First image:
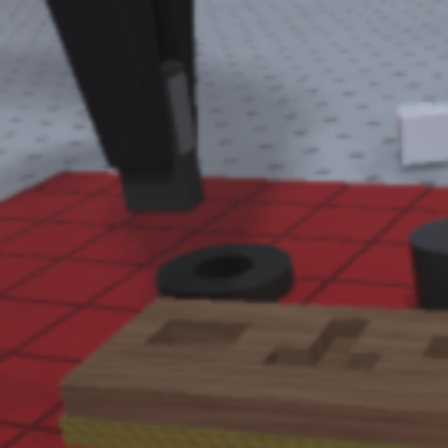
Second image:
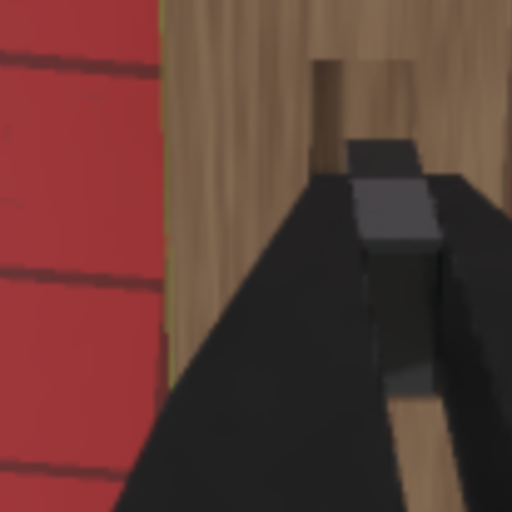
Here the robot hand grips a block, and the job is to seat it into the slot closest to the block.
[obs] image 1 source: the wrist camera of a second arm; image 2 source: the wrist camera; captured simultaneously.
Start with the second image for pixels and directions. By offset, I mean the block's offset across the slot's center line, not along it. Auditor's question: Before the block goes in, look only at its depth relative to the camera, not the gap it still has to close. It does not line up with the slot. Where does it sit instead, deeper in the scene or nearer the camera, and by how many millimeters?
Nearer the camera, 2.4 mm

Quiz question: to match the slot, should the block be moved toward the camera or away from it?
Away from it

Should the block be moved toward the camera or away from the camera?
away from the camera
